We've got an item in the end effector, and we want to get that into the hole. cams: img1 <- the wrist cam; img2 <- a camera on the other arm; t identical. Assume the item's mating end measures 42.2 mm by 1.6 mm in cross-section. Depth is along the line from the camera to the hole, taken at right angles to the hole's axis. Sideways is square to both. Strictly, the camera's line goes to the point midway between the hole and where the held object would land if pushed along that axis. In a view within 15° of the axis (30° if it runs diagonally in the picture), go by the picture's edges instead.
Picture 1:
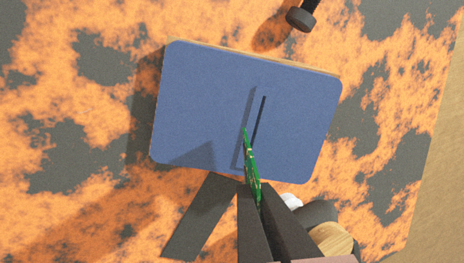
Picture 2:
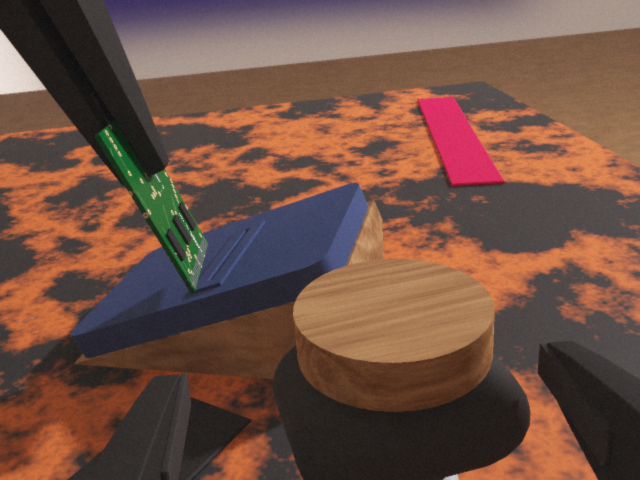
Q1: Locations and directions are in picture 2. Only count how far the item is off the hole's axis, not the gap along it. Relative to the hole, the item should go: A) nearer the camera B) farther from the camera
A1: B

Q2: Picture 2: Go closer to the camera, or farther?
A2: Farther.

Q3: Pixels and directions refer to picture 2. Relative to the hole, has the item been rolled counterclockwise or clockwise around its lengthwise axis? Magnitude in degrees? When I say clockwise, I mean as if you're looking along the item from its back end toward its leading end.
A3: 16.2° counterclockwise

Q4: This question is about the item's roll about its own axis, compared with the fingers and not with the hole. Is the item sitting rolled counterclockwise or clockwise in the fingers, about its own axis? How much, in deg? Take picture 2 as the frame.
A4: 0.0°

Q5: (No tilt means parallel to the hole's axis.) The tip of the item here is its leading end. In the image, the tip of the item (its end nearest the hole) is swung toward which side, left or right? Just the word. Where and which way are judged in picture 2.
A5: right

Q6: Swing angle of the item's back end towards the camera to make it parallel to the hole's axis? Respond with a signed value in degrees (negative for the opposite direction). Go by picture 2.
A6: -0.7
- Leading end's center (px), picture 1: (244, 159)
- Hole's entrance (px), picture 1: (255, 130)
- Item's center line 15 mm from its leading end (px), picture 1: (247, 172)
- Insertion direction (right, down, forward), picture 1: [-0.11, -0.36, 0.93]
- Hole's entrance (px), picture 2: (230, 252)
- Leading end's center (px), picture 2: (200, 266)
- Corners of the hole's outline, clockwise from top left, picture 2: (245, 229), (250, 228), (211, 279), (207, 280)
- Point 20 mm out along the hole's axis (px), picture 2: (205, 205)
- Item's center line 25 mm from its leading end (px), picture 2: (163, 205)
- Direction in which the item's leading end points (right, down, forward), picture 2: [0.43, 0.83, 0.34]
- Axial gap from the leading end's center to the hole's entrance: 4.5 mm
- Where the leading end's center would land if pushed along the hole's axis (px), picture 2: (206, 277)
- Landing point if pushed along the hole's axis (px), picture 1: (243, 156)
